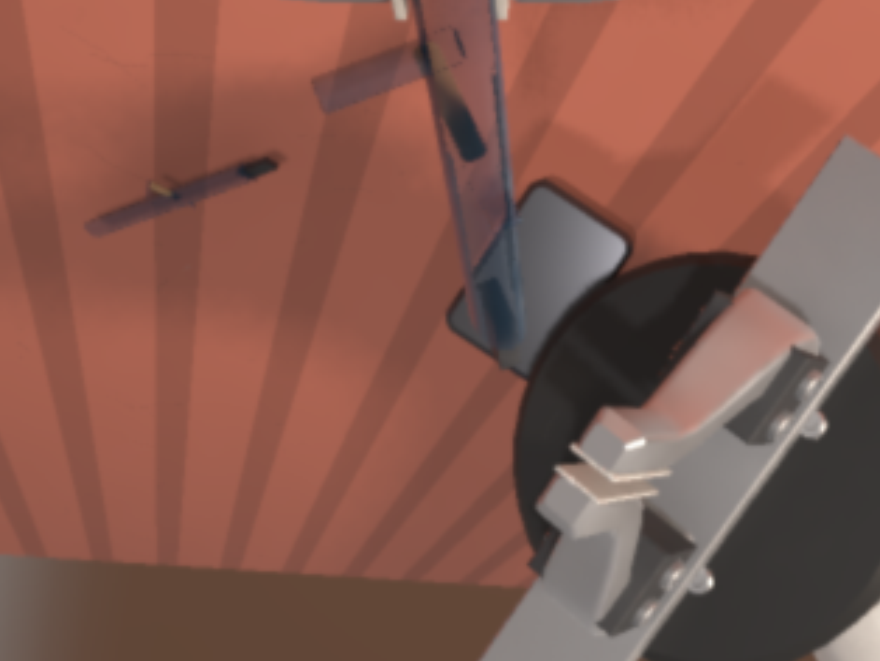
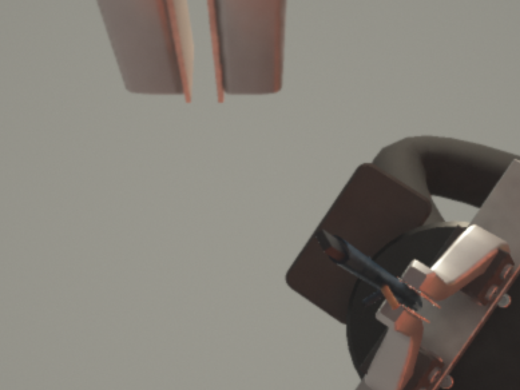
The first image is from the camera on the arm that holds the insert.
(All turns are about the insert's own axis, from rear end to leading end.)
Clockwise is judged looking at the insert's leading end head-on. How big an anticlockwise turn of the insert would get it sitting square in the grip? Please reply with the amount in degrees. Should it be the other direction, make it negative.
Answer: +24
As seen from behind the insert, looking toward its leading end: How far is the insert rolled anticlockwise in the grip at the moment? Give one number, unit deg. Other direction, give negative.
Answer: +24
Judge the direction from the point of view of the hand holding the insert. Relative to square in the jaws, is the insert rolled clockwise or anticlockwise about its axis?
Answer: anticlockwise
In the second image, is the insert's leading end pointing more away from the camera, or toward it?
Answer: toward
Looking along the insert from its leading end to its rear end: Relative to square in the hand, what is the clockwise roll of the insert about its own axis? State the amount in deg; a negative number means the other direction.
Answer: +24
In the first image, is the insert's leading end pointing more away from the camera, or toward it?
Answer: away
